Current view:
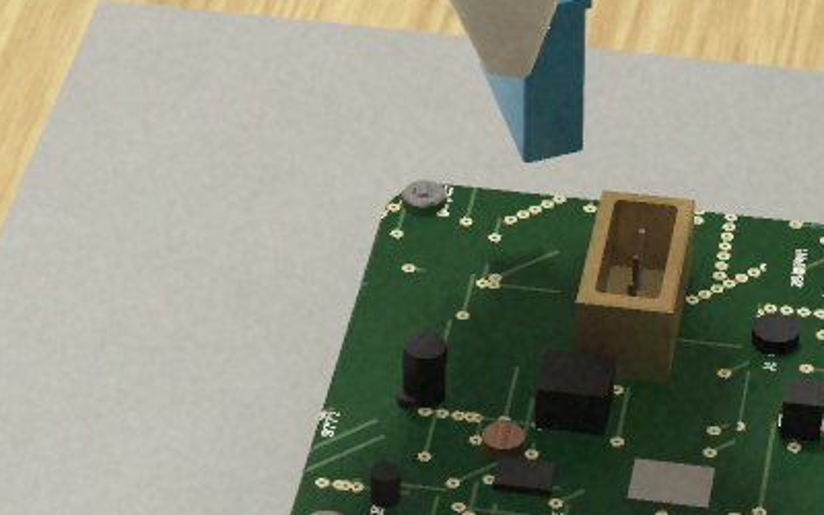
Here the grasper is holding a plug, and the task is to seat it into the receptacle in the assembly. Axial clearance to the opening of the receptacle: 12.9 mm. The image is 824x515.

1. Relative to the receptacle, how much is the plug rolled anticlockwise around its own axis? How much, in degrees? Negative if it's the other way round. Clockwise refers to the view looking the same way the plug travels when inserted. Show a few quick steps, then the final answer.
Across its lower end, its midline runs from [500, 113] to [560, 99]
Matched to the receptacle, that would run from [499, 103] to [561, 109]
So it's rolled about 26° anticlockwise
Final answer: 26
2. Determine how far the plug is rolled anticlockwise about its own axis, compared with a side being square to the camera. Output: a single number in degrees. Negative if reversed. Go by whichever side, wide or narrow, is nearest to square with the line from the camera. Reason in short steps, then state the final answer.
Across its lower end, its midline runs from [500, 113] to [560, 99]
Square to the camera, that would run from [499, 106] to [562, 106]
So it's rolled about 18° anticlockwise
Final answer: 18
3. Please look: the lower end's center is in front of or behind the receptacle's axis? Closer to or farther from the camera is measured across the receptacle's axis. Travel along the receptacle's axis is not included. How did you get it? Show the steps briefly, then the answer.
Lower end at [530, 106], receptacle at [636, 248]
Gap along the axis ≈ 12.9 mm
Pushed straight in, it lands at [527, 183]
Its miss has a component of 60.1 px away from the viewer
Scale that way ≈ 4.36 px/mm
Offset = 60.1 / 4.36 = 13.8 mm
Final answer: Behind
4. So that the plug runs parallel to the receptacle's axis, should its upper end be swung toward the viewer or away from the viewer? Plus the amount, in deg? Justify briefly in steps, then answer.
Lower end at [530, 106]
10 mm back along its center line: [531, 52]
If it were straight, that would be at [533, 44]
The difference has a component of 7.0 px toward the viewer
At about 4.21 px/mm, that's 7.0 / 4.21 = 1.7 mm
Its upper end leans asin(1.7 / 10) = 10° that way, so its lower end points away from the viewer
Final answer: Away, 10 degrees
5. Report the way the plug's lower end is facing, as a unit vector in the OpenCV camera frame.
[0.07, 0.61, 0.79]
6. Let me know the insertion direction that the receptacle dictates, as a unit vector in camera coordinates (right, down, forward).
[0.03, 0.74, 0.68]
